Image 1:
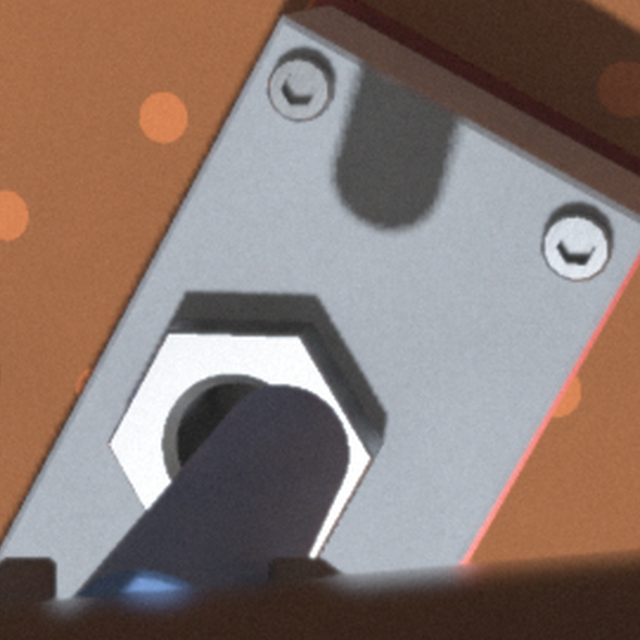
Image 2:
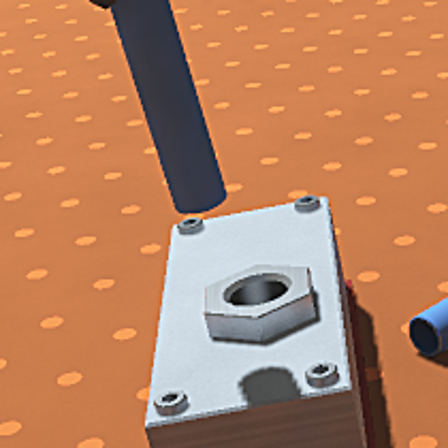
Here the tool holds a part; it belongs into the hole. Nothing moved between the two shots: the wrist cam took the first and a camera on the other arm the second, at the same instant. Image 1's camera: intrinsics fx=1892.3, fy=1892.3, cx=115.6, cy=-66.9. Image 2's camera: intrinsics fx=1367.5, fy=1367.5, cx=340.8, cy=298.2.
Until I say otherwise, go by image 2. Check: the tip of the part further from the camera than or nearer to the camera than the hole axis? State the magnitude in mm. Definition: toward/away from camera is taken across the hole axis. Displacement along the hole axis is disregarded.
nearer, 12 mm
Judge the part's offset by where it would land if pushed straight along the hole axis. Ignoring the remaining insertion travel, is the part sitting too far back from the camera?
No.
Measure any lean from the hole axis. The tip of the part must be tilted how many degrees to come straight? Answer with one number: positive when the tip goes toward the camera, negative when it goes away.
+5°
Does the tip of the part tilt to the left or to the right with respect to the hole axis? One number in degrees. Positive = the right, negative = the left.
3
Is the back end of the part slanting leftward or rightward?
It slants leftward.
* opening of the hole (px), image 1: (236, 451)
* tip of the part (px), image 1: (285, 450)
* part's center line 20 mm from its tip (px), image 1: (248, 507)
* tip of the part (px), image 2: (201, 200)
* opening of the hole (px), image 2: (257, 289)
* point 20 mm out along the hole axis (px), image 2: (238, 208)
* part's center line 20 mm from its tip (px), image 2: (173, 113)
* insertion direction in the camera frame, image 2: [0.18, 0.88, 0.45]
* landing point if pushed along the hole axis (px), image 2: (230, 320)
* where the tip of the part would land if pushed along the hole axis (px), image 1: (346, 374)
